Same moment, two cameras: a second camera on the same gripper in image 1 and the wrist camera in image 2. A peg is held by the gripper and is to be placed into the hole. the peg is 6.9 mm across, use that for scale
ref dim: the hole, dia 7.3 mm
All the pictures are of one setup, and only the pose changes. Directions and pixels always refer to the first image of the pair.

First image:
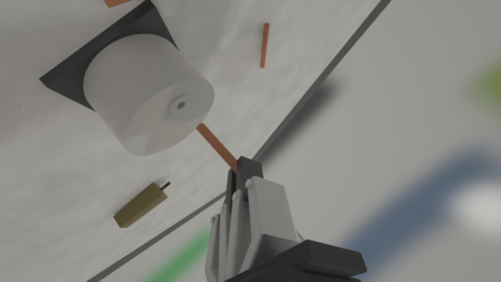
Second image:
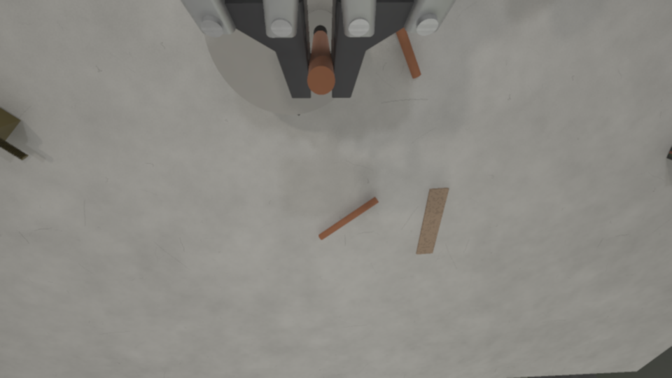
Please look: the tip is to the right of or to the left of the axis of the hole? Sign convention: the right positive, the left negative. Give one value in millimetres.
0
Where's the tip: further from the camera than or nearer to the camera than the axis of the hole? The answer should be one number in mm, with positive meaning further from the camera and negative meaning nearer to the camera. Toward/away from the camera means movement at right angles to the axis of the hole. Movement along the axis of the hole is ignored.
0
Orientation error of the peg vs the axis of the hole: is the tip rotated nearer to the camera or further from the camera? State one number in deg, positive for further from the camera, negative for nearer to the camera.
0.0
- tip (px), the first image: (199, 126)
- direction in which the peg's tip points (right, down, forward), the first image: [-0.67, -0.72, 0.19]
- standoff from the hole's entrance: 22 mm

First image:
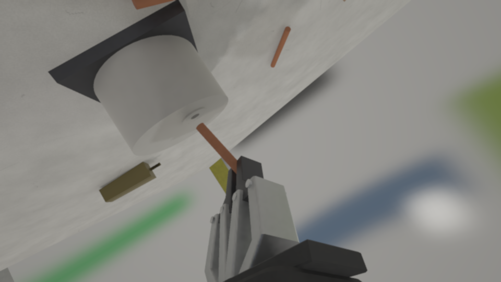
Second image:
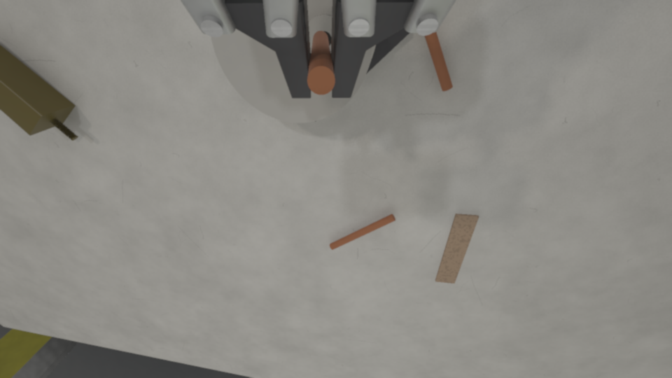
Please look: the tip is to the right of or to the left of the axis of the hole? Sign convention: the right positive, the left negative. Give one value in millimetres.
-1
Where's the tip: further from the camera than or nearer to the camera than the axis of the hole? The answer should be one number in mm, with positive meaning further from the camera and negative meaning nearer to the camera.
-1
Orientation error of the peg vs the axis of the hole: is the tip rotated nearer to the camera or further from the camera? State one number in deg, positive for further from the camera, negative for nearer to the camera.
9.5
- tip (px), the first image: (199, 126)
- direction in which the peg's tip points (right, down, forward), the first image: [-0.67, -0.72, 0.19]
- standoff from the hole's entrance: 8 mm

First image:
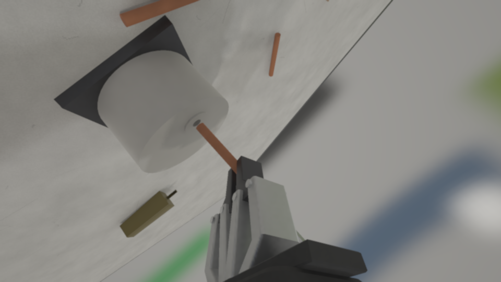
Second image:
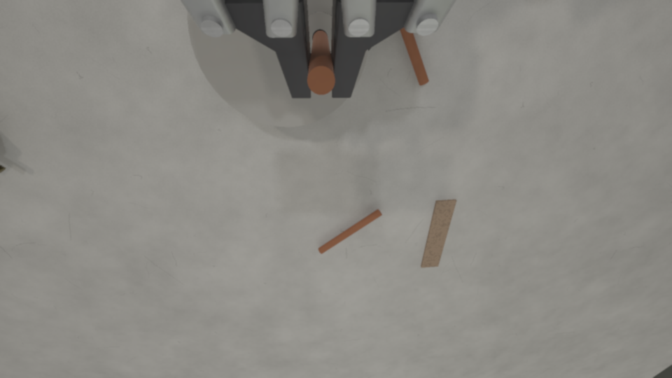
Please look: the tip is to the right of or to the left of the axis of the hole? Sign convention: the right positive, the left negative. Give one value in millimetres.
0
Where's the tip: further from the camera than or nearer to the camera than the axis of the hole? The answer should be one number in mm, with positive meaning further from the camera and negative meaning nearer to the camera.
0
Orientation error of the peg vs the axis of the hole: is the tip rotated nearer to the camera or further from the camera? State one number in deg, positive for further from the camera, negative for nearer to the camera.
0.0
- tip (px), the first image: (199, 126)
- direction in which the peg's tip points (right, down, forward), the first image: [-0.67, -0.72, 0.19]
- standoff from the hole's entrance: 3 mm
